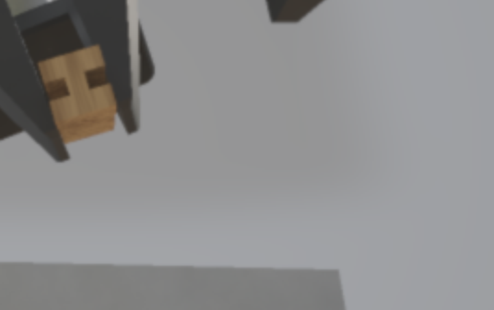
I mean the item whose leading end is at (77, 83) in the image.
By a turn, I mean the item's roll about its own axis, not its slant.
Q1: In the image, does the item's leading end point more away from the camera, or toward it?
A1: Toward

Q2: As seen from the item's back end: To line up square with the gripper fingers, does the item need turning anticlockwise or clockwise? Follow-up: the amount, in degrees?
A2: Clockwise, 6°

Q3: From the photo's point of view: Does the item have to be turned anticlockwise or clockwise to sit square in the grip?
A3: Anticlockwise
